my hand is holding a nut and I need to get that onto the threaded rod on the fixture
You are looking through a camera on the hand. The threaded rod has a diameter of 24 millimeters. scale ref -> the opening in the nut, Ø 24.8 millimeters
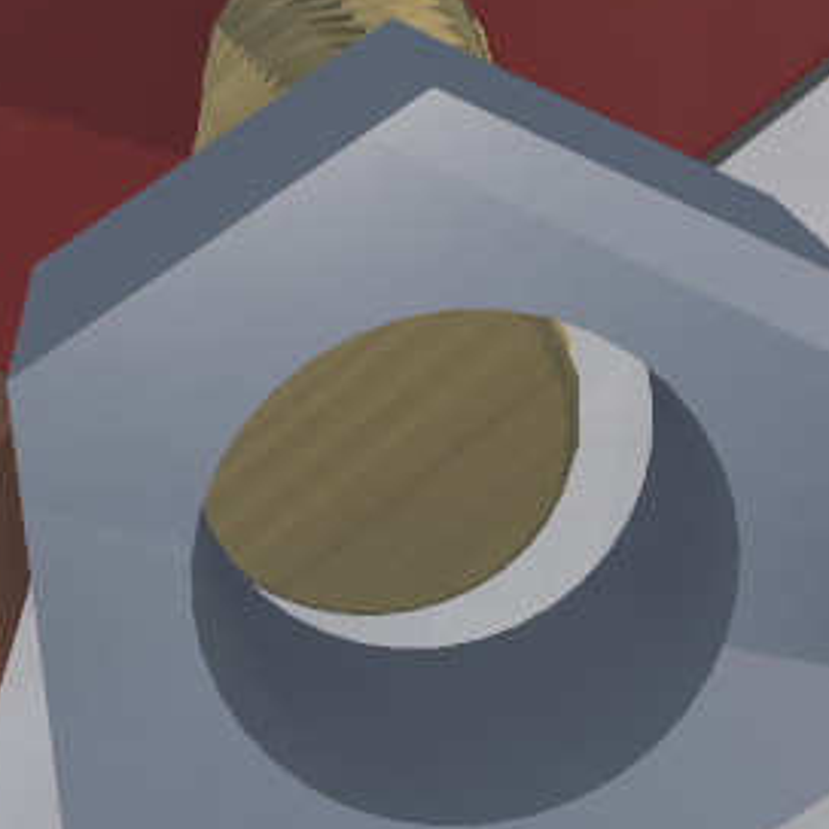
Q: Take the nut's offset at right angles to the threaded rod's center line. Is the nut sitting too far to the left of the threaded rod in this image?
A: No
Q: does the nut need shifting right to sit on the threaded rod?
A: no
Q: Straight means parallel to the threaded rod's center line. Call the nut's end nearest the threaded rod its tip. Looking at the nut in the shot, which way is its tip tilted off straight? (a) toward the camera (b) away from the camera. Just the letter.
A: b
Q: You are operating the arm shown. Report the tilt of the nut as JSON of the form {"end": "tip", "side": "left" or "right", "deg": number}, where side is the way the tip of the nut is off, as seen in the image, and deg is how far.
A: {"end": "tip", "side": "left", "deg": 3.5}
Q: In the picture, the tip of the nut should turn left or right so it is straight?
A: right
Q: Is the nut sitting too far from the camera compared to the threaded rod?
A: No
